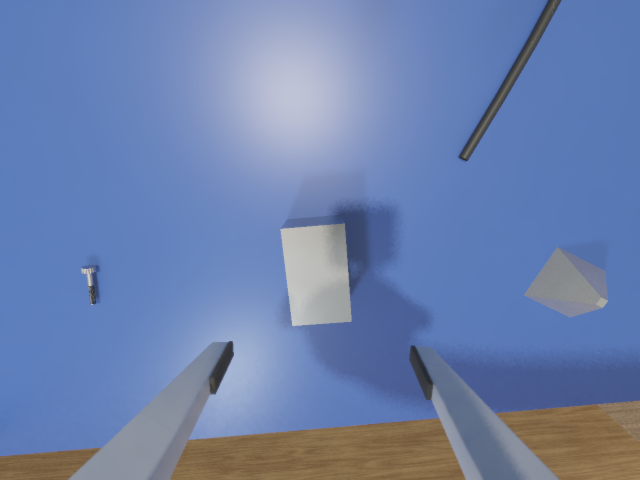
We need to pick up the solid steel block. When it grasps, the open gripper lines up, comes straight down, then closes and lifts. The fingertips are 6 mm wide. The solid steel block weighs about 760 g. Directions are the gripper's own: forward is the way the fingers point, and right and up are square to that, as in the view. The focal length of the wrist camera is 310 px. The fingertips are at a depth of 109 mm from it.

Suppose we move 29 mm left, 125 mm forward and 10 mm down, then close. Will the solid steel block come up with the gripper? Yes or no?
No

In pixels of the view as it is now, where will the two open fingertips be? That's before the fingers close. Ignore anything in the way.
(243, 261) and (325, 263)

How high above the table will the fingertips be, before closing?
7 mm

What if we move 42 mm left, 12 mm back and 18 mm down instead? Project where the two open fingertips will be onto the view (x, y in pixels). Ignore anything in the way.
(101, 412) and (286, 417)

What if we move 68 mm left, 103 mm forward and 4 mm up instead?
(176, 251) and (268, 252)
